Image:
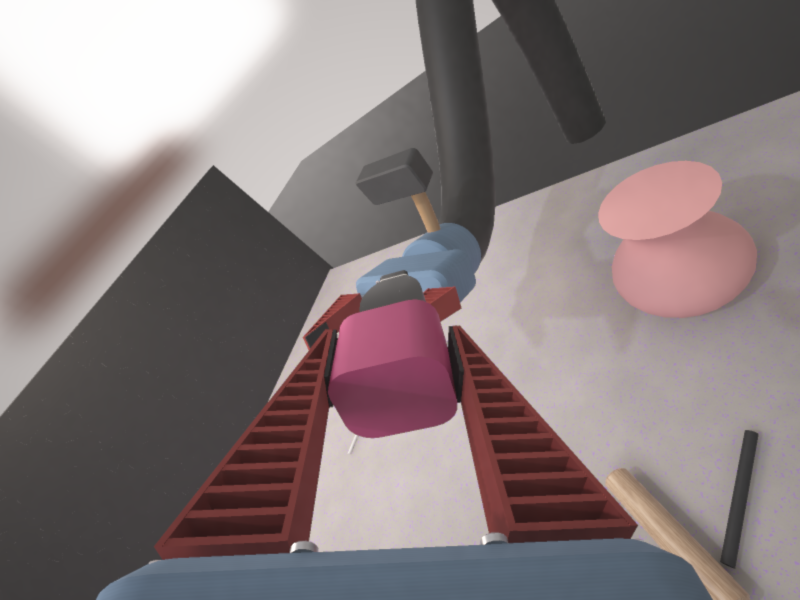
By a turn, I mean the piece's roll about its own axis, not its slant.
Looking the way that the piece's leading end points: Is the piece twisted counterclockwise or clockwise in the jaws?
counterclockwise
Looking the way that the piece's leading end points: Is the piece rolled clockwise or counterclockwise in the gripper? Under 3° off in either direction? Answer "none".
counterclockwise
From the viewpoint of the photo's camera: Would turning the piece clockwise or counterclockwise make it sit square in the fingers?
clockwise
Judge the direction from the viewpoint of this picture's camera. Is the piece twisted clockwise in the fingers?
no
